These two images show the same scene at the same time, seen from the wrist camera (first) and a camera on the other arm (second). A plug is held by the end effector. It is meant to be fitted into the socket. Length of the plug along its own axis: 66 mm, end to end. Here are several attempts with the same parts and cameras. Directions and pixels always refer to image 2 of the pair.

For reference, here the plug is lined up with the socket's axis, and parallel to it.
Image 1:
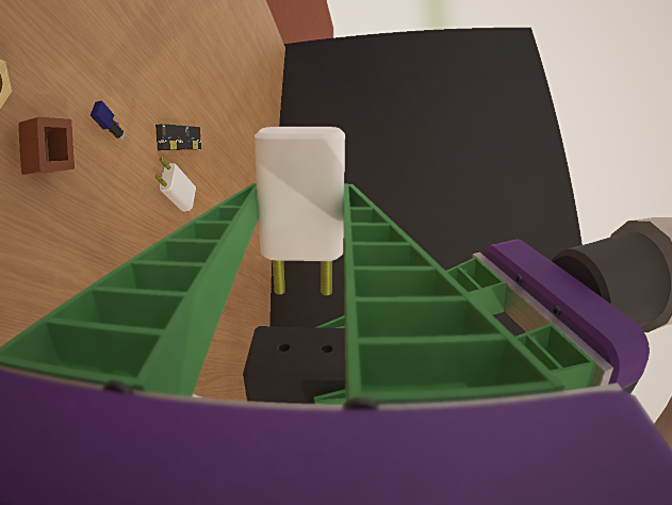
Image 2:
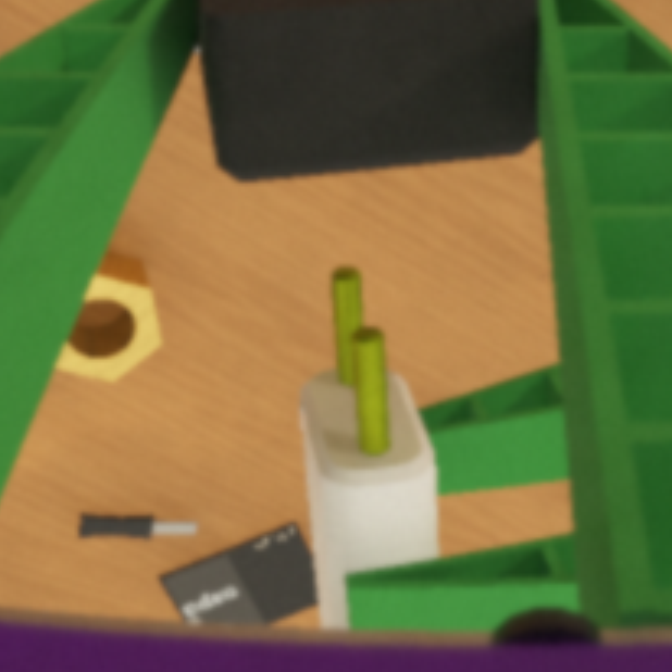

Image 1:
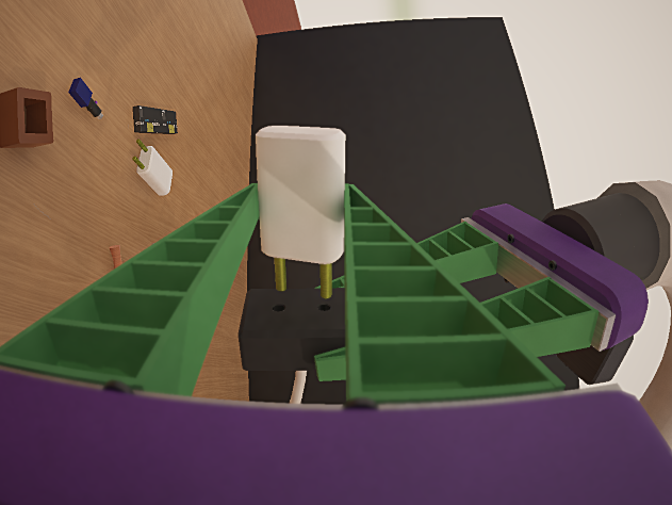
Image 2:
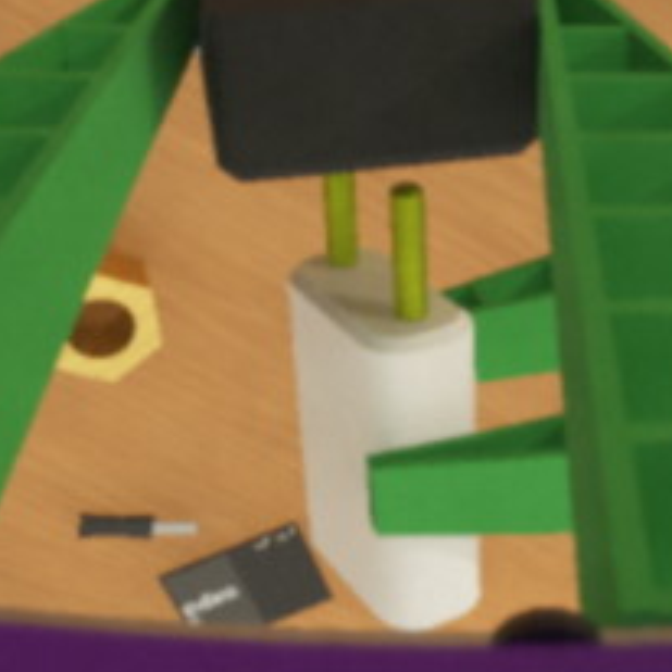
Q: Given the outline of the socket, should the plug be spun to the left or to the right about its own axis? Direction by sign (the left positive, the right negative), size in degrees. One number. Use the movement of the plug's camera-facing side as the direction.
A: 19

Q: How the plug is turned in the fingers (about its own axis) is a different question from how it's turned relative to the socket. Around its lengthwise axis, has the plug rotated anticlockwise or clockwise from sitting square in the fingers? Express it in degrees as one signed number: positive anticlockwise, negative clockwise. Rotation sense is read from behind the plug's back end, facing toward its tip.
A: -15

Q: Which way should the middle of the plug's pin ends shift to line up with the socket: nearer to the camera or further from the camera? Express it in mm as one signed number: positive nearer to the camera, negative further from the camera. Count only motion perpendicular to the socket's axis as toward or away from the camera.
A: -1

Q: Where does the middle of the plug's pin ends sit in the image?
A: (369, 163)

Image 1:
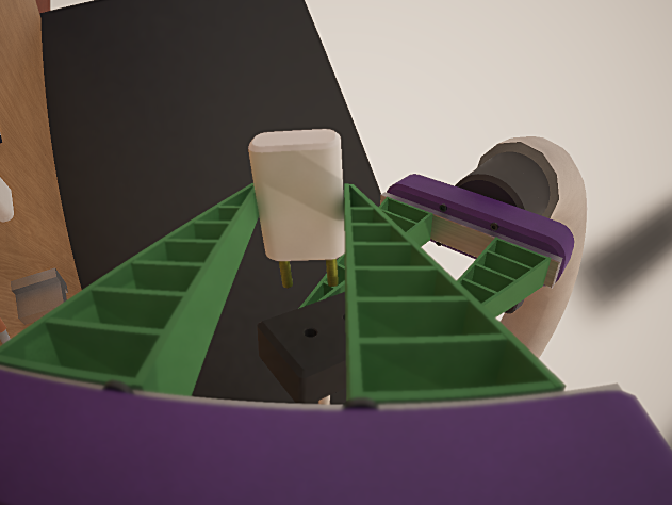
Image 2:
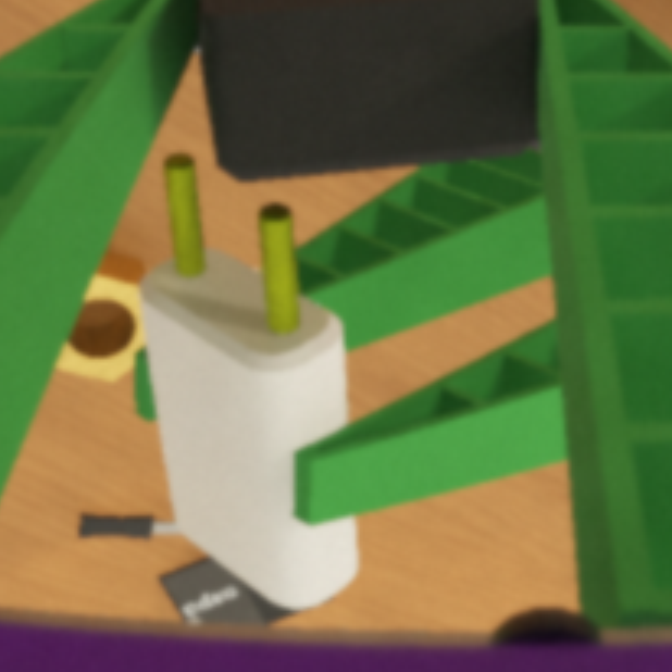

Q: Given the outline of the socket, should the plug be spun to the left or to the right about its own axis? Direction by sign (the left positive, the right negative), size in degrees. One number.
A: 36

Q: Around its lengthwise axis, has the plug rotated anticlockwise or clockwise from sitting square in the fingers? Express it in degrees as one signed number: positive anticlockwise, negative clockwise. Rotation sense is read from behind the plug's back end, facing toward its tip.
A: 0

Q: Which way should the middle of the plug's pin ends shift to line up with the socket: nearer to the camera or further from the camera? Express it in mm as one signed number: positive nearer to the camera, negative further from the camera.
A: -2

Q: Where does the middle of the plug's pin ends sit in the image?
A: (224, 183)

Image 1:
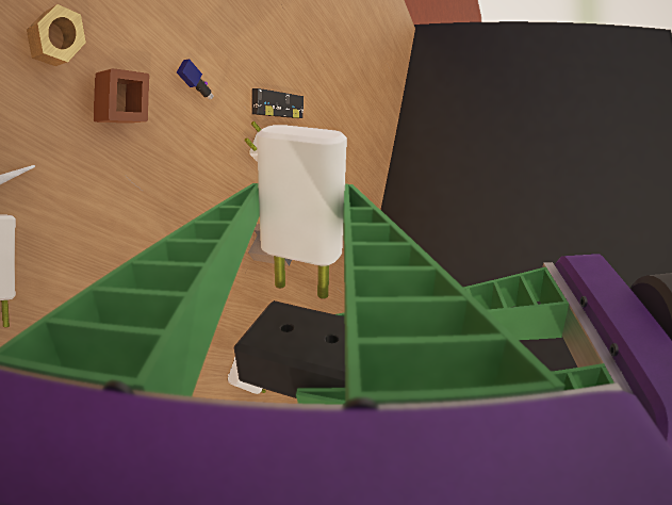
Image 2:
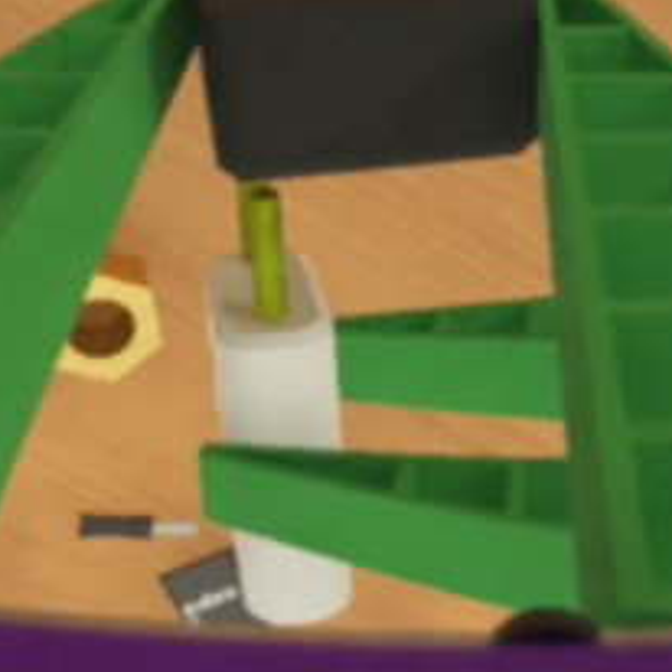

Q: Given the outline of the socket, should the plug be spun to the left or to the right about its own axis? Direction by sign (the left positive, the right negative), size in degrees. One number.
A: 1

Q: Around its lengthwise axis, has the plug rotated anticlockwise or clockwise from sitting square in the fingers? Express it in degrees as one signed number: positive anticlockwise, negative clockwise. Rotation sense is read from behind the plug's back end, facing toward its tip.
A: -20

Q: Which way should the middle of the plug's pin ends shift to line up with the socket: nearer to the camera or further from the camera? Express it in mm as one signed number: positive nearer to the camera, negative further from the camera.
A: 7

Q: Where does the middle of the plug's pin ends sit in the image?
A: (255, 165)
